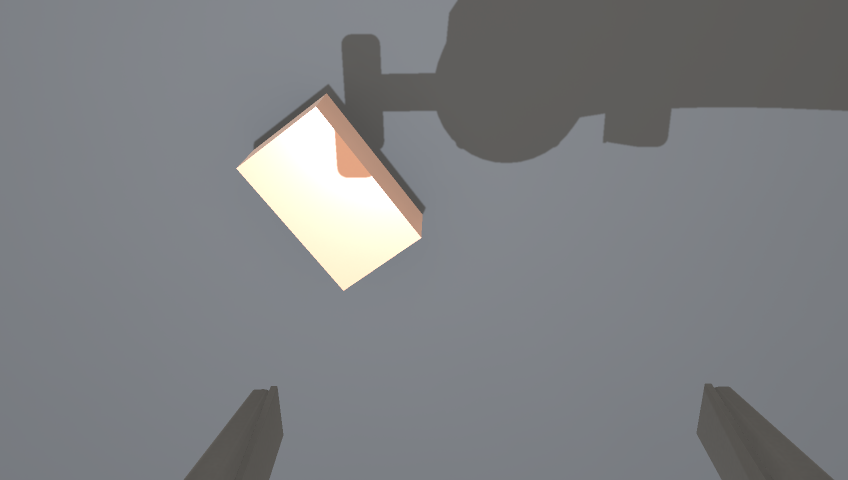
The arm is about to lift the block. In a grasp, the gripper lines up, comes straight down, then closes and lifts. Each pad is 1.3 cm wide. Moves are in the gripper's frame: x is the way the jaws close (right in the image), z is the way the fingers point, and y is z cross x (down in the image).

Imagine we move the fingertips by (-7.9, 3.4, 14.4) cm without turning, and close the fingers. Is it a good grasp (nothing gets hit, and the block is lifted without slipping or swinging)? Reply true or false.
false
